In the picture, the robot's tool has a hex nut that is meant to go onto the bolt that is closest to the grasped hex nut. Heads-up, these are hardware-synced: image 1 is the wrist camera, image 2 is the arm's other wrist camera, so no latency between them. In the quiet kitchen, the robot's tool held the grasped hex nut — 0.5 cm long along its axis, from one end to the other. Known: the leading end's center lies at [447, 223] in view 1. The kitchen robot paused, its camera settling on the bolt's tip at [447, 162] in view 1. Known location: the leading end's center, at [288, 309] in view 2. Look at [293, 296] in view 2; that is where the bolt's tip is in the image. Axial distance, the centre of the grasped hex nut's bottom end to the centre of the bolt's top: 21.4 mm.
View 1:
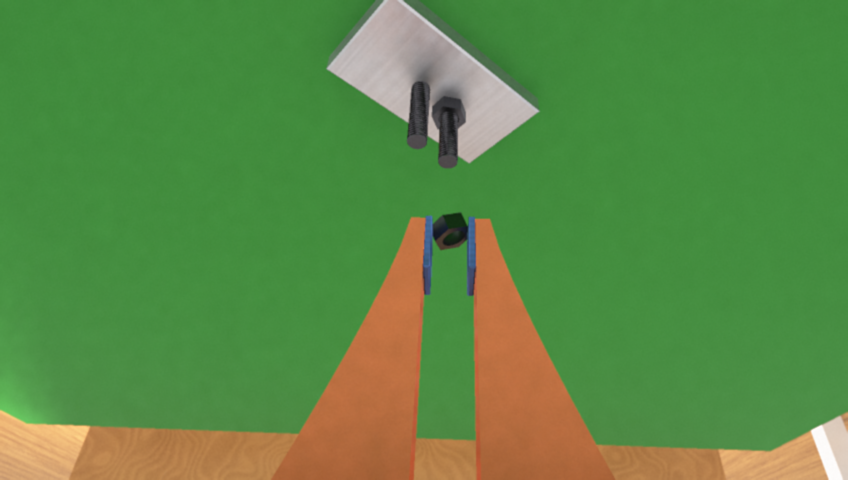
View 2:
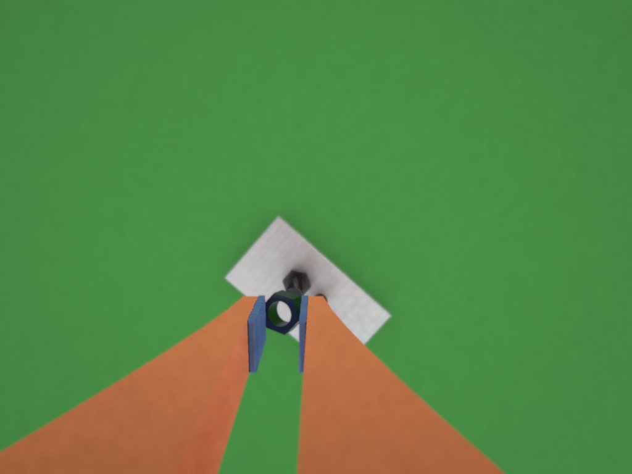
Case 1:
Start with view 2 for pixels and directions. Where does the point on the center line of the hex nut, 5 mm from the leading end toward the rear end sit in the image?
[279, 313]
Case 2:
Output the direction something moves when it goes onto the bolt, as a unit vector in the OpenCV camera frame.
[0.00, -0.09, 1.00]
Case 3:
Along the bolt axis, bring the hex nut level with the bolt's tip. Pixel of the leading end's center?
[293, 290]
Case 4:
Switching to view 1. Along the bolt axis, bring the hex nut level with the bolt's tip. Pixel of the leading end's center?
[448, 166]
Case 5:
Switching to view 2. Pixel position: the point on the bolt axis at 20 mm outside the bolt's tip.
[289, 315]
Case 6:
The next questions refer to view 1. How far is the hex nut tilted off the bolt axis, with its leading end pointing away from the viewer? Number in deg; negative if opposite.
-3
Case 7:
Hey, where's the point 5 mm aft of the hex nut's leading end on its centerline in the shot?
[453, 238]
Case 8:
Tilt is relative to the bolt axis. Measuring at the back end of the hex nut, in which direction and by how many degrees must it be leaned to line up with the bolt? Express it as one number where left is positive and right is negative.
+21°
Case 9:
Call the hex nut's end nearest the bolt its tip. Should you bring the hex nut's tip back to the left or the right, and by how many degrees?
The right, 21°
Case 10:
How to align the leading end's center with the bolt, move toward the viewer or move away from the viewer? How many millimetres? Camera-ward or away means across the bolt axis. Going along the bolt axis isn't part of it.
2 mm toward
